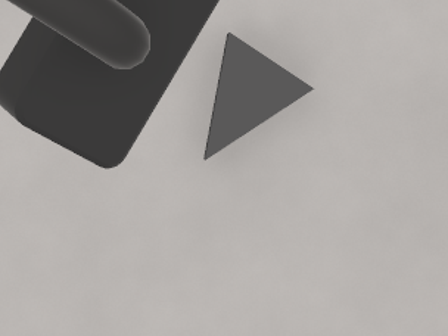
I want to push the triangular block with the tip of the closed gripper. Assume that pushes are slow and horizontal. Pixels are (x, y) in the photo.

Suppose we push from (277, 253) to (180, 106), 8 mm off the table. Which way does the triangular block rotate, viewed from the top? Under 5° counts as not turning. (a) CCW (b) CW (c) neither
b
